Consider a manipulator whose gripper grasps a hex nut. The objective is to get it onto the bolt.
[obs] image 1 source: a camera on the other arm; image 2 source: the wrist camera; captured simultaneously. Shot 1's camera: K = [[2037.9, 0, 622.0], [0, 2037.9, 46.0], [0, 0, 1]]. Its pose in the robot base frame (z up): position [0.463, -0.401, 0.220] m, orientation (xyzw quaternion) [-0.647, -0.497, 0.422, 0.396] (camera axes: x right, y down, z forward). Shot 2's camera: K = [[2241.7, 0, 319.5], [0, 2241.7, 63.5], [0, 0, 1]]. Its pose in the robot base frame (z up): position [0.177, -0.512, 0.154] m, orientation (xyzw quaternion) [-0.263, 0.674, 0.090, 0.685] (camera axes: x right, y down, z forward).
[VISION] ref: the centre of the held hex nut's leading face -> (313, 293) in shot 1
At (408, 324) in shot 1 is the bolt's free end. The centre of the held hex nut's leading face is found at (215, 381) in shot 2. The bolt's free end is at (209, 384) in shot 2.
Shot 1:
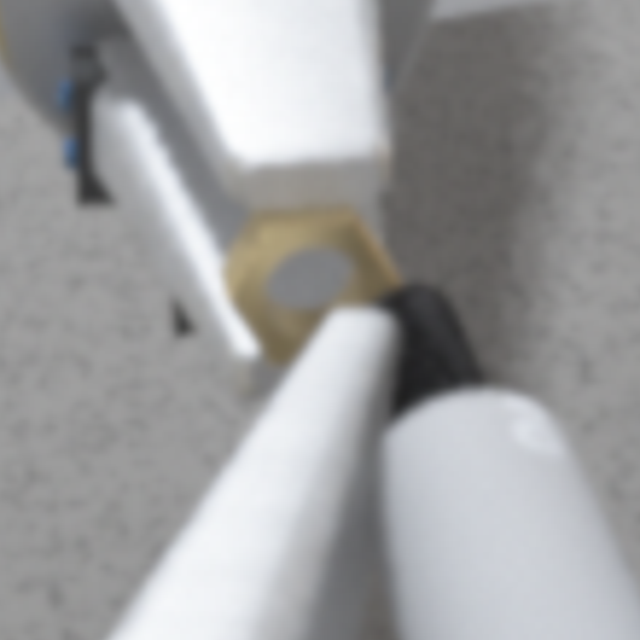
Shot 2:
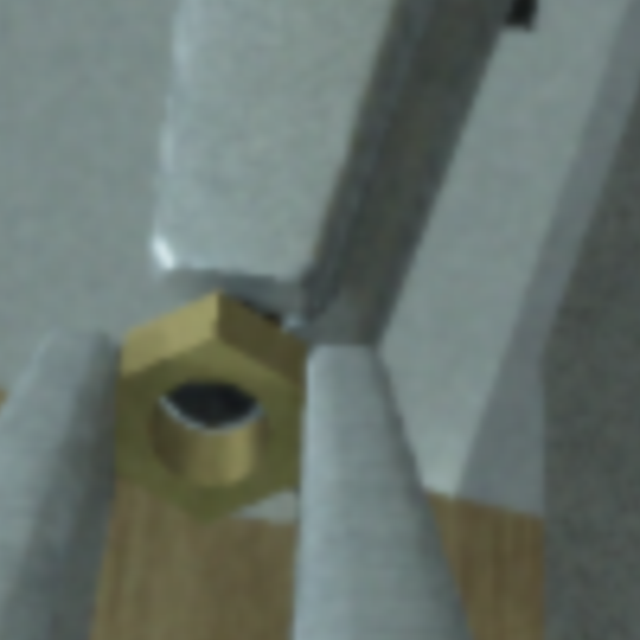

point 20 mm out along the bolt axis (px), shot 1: (365, 213)
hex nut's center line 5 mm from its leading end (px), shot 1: (306, 272)
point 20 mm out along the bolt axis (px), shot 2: (155, 526)
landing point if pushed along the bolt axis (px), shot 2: (239, 316)
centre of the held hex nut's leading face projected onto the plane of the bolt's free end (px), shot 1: (332, 354)
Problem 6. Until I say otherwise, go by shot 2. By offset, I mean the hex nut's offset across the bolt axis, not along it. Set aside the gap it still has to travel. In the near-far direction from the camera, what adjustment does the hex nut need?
Move it farther from the camera.
